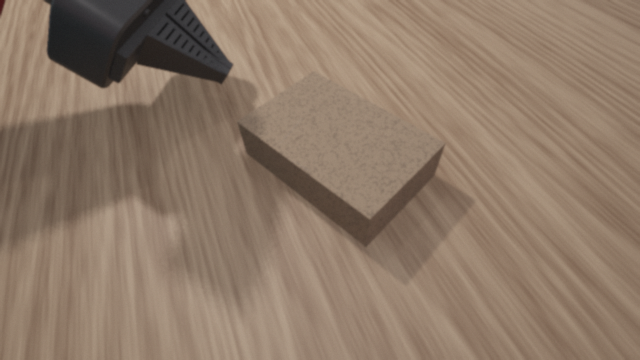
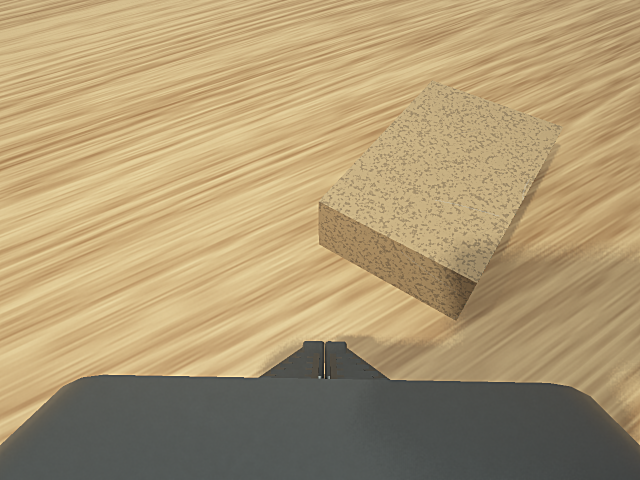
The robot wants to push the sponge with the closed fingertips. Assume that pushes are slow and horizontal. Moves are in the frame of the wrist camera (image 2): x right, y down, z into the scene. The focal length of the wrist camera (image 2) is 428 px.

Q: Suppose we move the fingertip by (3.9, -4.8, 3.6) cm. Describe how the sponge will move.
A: It slides along with almost no turn.

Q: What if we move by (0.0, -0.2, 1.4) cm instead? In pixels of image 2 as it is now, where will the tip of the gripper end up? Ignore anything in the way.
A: (324, 341)

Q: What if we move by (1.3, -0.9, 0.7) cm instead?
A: (364, 323)

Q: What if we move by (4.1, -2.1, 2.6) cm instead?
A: (434, 279)

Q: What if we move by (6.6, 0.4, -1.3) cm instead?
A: (566, 384)

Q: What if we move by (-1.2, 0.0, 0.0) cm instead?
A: (285, 357)
